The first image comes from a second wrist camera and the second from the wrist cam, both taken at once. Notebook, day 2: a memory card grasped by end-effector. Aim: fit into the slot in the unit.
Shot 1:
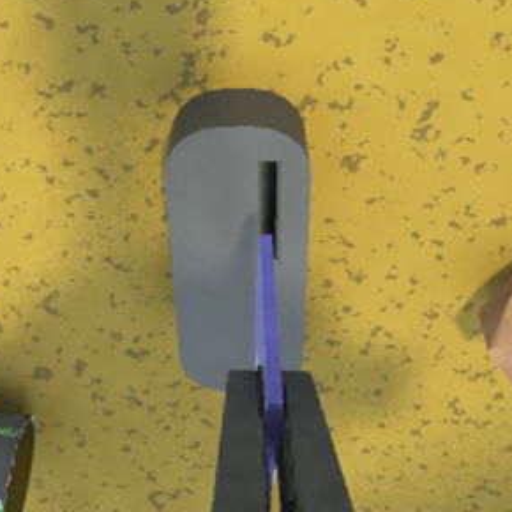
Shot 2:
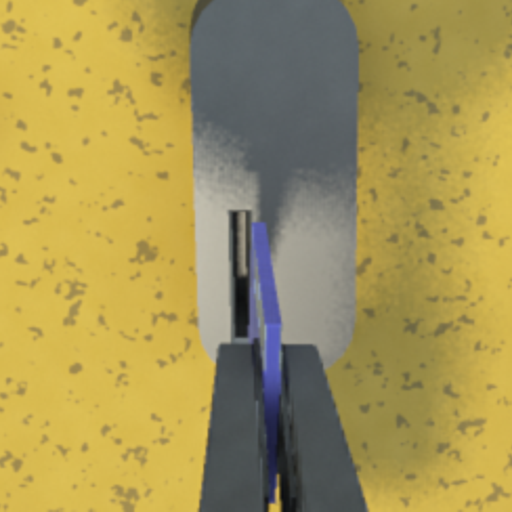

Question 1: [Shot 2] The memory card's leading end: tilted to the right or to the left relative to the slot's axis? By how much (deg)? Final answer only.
1° right
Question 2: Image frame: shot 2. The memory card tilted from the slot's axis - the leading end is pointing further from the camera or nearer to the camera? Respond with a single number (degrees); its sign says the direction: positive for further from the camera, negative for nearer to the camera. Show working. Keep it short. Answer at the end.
If it were straight, the memory card would be seen about 32° from end-on
It's seen about 27° from end-on
Its tail end leans 32 - 27 = 5° nearer to the camera, so its leading end points further from the camera
=> 5
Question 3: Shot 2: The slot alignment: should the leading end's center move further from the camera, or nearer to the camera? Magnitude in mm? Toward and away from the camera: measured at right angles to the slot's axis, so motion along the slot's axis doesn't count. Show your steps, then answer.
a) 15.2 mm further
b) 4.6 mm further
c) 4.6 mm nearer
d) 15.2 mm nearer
Shot 2: leading end at (256, 293), slot at (241, 278)
Shot 1: leading end at (262, 279), slot at (269, 215)
Let g be the gap along the axis, d the offset away from shot 2's camera, and s the offset to the right in shot 2
s ≈ 2.1 mm
In shot 2 it looks 2.6 mm out along the axis: 0.51 g + 0.86 d - 0.01 s = 2.6
In shot 1 it looks 11.8 mm out along the axis: 0.64 g - 0.77 d + 0.04 s = 11.8
Solving: g = 12.8 mm, d = -4.6 mm
=> b
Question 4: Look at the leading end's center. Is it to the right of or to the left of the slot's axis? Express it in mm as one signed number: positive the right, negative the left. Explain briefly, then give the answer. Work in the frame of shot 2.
Leading end at (256, 293), slot at (241, 278)
Gap along the axis ≈ 12.9 mm
Pushed straight in, it lands at (251, 253)
Its miss has a component of 12.1 px to the right
Scale that way ≈ 5.67 px/mm
Offset = 12.1 / 5.67 = 2.1 mm
=> 2.1
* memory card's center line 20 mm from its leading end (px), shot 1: (267, 376)
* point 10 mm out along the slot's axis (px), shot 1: (271, 250)
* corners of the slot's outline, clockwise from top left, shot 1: (262, 164), (277, 163), (276, 262), (262, 262)
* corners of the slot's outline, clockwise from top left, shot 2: (232, 213), (248, 213), (251, 339), (234, 340)
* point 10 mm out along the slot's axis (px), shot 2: (245, 310)
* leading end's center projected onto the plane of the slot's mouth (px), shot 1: (260, 233)
